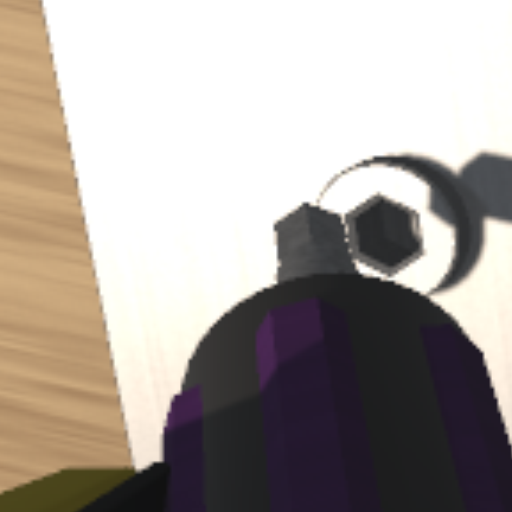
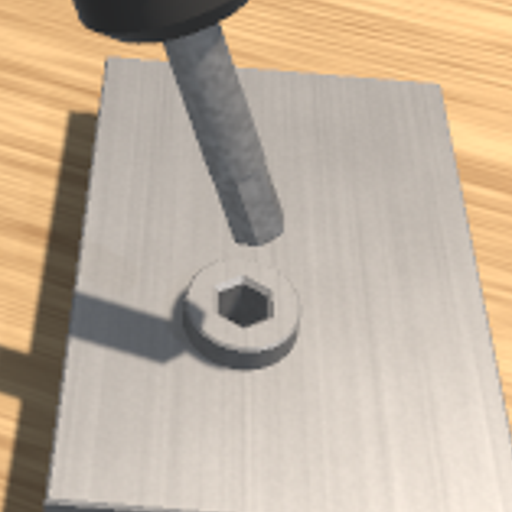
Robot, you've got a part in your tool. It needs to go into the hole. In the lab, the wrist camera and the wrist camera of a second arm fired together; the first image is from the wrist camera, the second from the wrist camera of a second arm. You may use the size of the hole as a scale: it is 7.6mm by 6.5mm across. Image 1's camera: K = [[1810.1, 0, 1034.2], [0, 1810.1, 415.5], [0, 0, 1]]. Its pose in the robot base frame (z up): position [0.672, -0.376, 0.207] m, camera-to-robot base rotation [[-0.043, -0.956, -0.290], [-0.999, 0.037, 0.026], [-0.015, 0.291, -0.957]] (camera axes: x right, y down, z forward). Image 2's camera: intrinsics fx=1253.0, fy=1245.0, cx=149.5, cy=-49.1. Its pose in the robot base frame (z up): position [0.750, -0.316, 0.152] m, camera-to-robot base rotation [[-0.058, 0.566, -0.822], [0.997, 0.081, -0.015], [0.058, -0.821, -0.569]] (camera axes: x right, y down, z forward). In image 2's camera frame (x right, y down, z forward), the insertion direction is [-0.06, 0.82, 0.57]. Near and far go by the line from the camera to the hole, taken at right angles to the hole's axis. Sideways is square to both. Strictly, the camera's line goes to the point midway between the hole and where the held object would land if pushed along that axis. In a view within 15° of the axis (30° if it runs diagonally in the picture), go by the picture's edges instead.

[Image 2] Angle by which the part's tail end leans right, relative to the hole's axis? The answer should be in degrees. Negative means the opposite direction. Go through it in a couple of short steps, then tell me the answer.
Leading end at [260, 232]
30 mm back along its center line: [186, 20]
If it were straight, that would be at [290, 46]
The difference has a component of 108.6 px left
At about 8.81 px/mm, that's 108.6 / 8.81 = 12.3 mm
Its tail end leans asin(12.3 / 30) = 24° that way, so its leading end points right
=> -24
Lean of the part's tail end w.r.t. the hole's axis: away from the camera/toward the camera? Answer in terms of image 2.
Away
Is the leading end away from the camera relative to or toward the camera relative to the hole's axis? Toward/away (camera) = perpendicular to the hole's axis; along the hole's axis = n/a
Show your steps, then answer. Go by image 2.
Image 2: leading end at [260, 232], hole at [243, 301]
Image 1: leading end at [311, 234], hole at [384, 235]
Let g be the gap along the axis, d the offset away from image 2's camera, and s the offset to the right in image 2
s ≈ 0.9 mm
In image 2 it looks 8.6 mm out along the axis: 0.65 g + 0.76 d = 8.6
In image 1 it looks -3.3 mm across the axis (down is positive): 0.84 d - 0.54 s = -3.3
Solving: g = 17.1 mm, d = -3.4 mm
=> Toward
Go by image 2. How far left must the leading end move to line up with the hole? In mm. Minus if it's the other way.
+0.9
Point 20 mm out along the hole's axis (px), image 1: [309, 275]
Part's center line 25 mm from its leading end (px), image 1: [329, 350]
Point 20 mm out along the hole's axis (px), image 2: [259, 196]
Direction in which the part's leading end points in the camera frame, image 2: [0.32, 0.90, 0.30]
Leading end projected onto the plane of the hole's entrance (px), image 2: [246, 322]
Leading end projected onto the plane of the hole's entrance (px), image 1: [375, 202]
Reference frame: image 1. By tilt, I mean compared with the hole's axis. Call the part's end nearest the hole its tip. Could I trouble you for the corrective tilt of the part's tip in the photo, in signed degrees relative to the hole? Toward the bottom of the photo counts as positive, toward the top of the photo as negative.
+22°
